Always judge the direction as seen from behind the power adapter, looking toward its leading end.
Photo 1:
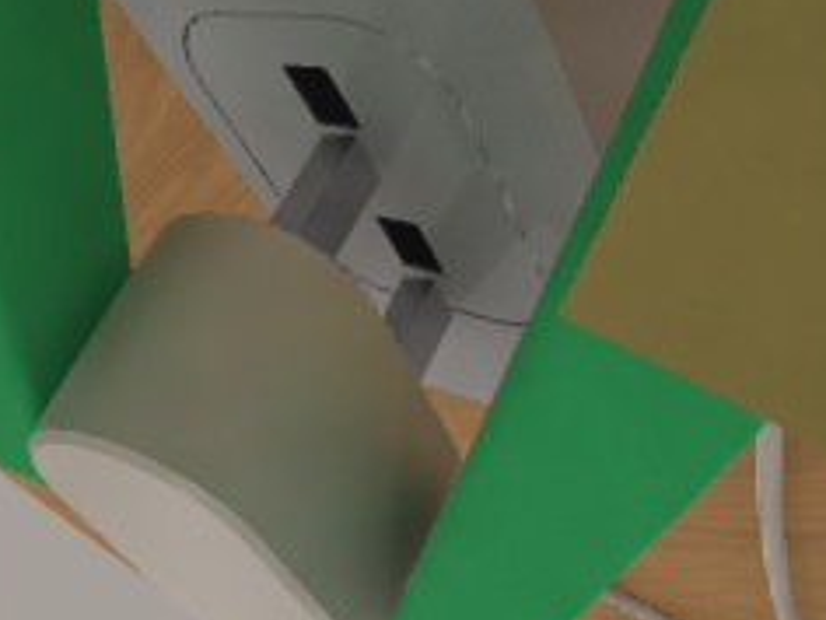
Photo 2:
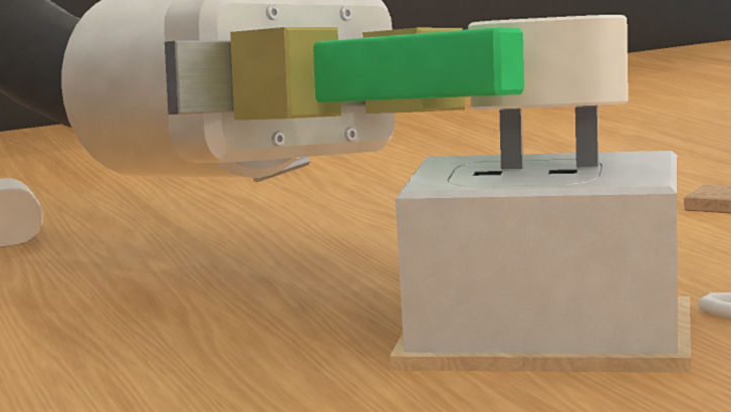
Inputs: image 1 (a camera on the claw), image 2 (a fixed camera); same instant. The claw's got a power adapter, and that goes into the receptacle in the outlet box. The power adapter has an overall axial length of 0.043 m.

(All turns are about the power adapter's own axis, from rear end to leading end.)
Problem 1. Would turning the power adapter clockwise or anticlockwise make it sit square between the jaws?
Clockwise

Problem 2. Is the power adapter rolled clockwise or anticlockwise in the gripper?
Anticlockwise
